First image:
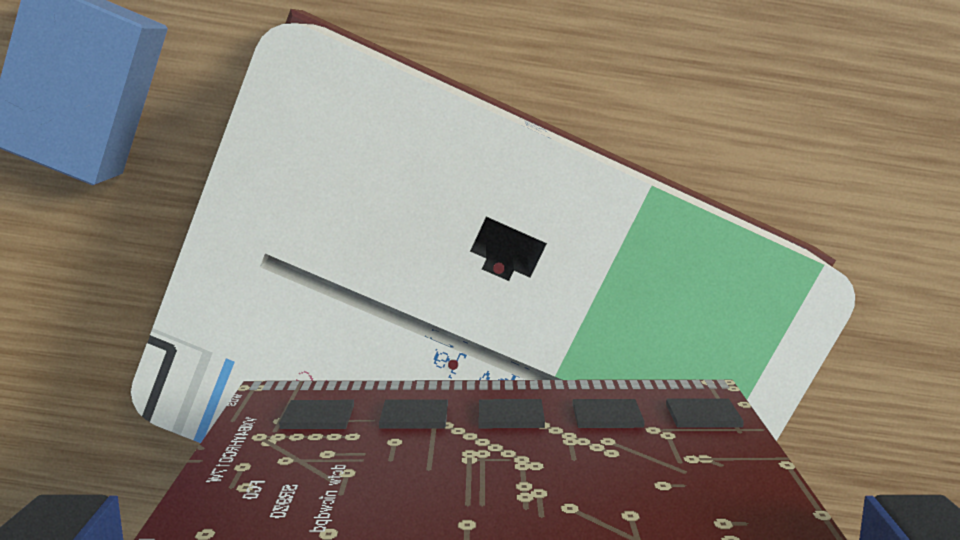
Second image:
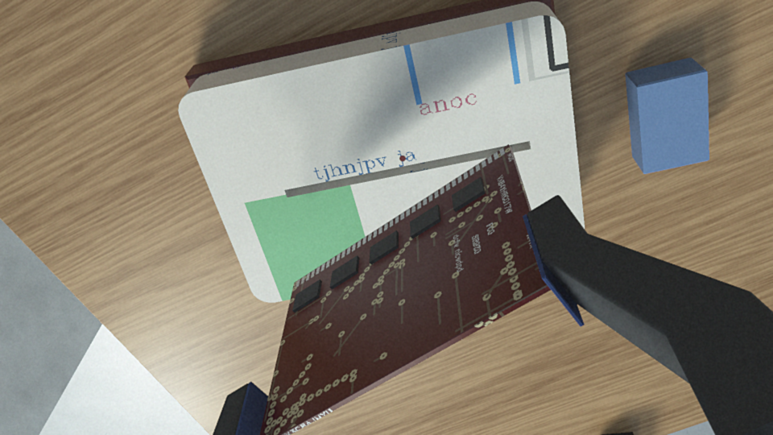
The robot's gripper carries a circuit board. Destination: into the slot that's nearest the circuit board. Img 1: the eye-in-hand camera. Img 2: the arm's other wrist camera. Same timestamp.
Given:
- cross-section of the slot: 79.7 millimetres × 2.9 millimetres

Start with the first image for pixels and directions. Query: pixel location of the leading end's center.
(488, 384)
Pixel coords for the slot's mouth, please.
(462, 345)
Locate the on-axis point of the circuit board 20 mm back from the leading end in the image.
(489, 440)
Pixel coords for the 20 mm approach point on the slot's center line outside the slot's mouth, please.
(458, 387)
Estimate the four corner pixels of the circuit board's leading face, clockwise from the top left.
(254, 380), (721, 378), (720, 388), (255, 389)
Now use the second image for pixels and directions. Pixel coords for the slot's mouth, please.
(405, 170)
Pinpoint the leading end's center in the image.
(396, 219)
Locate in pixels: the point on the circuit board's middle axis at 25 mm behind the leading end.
(395, 267)
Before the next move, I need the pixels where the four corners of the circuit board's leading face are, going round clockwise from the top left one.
(298, 279), (503, 147), (506, 151), (301, 282)
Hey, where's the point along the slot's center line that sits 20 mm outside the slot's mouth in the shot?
(406, 200)
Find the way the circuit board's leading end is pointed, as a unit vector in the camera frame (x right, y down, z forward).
[0.01, -0.51, 0.86]
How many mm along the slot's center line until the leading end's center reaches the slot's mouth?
23.1 mm
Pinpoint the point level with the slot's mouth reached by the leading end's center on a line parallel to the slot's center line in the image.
(396, 182)
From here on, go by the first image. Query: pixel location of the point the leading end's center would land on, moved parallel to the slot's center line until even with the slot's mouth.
(488, 335)
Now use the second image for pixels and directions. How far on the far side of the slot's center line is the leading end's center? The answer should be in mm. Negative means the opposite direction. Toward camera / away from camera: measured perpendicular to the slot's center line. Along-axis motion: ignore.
4.4
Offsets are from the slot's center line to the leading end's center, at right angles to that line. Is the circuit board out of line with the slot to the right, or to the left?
left
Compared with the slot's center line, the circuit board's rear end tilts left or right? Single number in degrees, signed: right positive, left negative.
-0.2
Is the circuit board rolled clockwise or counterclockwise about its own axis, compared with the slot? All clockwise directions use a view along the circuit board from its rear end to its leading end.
Counterclockwise
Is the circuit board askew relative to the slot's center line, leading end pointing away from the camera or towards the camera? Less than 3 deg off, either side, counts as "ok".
ok
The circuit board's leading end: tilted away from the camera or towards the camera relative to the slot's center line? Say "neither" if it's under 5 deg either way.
neither
